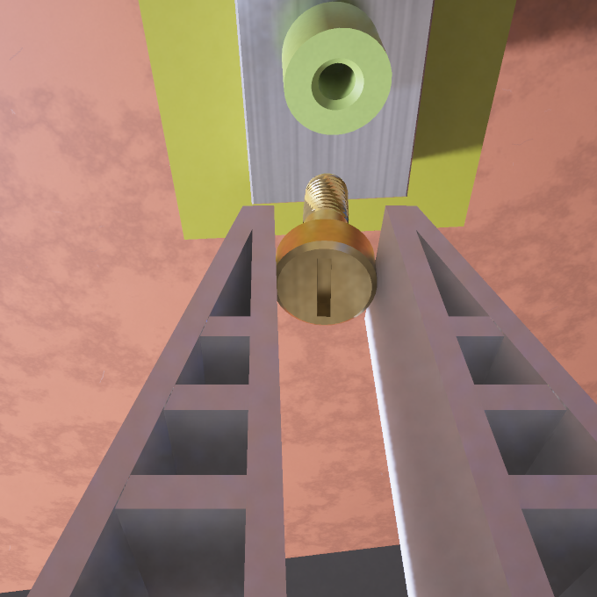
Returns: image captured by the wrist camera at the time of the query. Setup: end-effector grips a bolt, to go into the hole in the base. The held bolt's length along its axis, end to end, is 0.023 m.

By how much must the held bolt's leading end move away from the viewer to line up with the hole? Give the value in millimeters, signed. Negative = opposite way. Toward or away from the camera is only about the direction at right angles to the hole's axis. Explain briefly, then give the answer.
Tip at [326, 192], hole at [337, 84]
Gap along the axis ≈ 26.3 mm
Pushed straight in, it lands at [314, 108]
Its miss has a component of 16.7 px away from the viewer
Scale that way ≈ 5.68 px/mm
Offset = 16.7 / 5.68 = 2.9 mm
So: -2.9
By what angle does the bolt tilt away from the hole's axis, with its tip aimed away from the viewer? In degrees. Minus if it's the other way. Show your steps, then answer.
If it were straight, the bolt would be seen about 33° from end-on
It's seen about 27° from end-on
Its tail end leans 33 - 27 = 6° toward the viewer, so its tip points away from the viewer
So: 6
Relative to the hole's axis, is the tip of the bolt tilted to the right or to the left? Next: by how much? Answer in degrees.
Right, 4°
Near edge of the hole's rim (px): [334, 66]
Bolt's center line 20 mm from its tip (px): [324, 274]
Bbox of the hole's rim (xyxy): [318, 65, 356, 103]
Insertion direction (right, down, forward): [0.00, -0.70, 0.71]
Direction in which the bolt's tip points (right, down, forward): [0.10, -0.62, 0.77]
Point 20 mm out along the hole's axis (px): [350, 143]
